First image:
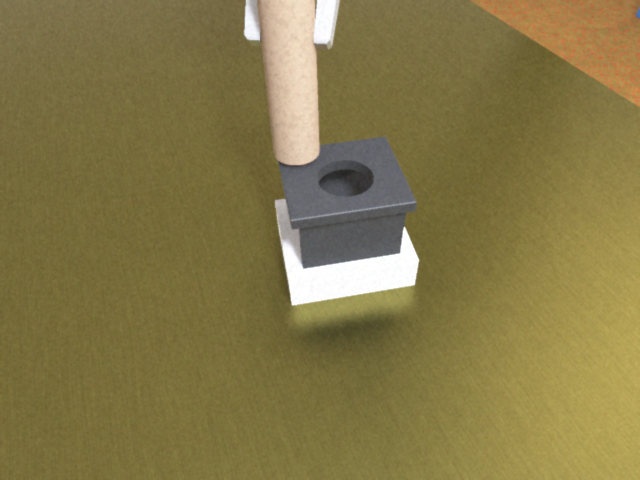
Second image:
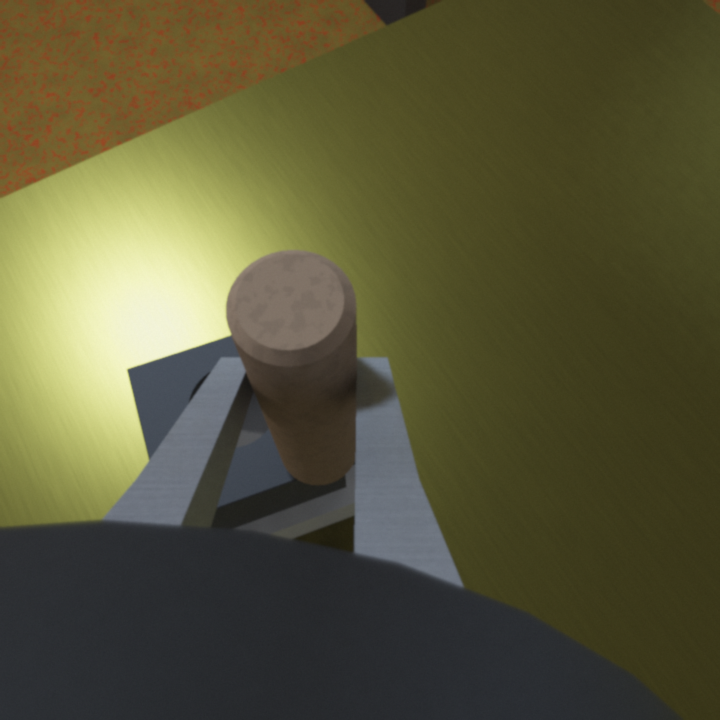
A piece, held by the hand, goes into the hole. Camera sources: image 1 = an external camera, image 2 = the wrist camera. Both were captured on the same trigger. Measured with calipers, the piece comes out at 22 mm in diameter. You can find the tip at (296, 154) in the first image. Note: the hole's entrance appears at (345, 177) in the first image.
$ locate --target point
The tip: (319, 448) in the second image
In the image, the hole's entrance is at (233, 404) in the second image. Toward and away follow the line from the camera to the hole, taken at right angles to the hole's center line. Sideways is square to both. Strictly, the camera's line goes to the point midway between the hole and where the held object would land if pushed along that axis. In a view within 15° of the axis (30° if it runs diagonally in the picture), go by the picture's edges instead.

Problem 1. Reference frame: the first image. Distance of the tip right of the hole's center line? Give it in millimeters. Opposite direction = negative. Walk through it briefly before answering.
Tip at (296, 154), hole at (345, 177)
Gap along the axis ≈ 0.4 mm
Pushed straight in, it lands at (296, 155)
Its miss has a component of 47.7 px left
Scale that way ≈ 2.13 px/mm
Offset = 47.7 / 2.13 = 22.4 mm
Answer: -22.4
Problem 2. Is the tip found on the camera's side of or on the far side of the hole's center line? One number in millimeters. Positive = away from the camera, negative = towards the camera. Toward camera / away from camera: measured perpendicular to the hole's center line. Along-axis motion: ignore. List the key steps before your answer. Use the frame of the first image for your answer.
The first image: tip at (296, 154), hole at (345, 177)
The second image: tip at (319, 448), hole at (233, 404)
Let g be the gap along the axis, d the offset away from the first image's camera, and s the offset to the right in the first image
s ≈ -22.4 mm
In the first image it looks 10.8 mm out along the axis: 0.77 g + 0.63 d + 0.04 s = 10.8
In the second image it looks -21.5 mm out along the axis: 0.4 g - 0.88 d + 0.26 s = -21.5
Solving: g = 0.4 mm, d = 18.0 mm
Answer: 18.0
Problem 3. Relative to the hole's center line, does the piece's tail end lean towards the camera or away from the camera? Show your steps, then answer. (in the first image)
Tip at (296, 154)
50 mm back along its center line: (289, 53)
If it were straight, that would be at (289, 55)
The difference has a component of 1.6 px away from the camera
At about 1.15 px/mm, that's 1.6 / 1.15 = 1.4 mm
Its tail end leans asin(1.4 / 50) = 2° that way, so its tip points towards the camera
Answer: away
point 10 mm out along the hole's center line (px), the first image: (345, 160)
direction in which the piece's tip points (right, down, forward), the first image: [0.02, 0.70, 0.71]
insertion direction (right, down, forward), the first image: [0.02, 0.68, 0.73]
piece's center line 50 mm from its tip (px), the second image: (306, 384)
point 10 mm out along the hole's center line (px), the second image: (226, 392)
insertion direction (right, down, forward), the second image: [0.00, 0.43, 0.90]
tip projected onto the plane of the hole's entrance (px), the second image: (319, 448)
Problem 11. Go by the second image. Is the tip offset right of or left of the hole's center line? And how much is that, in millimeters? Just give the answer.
right, 19.1 mm
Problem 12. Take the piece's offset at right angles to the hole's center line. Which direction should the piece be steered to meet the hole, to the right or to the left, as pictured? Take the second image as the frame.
It should be steered to the left.
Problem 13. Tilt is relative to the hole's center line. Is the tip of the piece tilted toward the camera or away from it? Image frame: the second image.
away
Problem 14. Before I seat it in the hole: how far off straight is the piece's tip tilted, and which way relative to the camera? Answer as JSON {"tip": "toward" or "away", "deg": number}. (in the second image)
{"tip": "away", "deg": 2}
